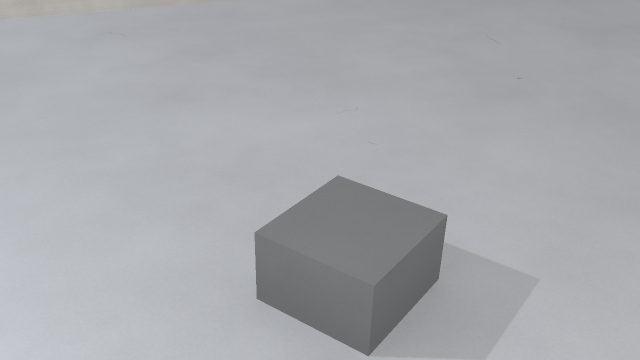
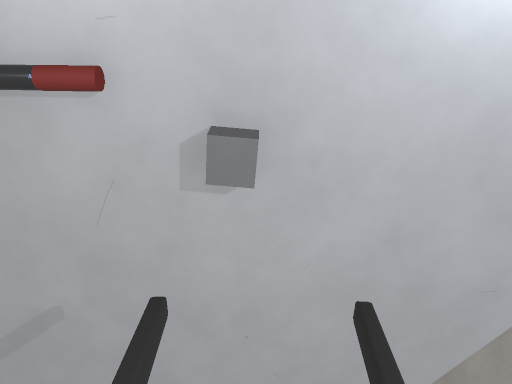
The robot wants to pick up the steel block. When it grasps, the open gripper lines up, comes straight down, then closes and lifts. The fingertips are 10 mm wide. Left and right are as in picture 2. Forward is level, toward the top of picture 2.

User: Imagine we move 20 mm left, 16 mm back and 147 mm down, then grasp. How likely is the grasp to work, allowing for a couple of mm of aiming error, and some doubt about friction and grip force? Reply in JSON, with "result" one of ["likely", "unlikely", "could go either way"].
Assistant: {"result": "likely"}
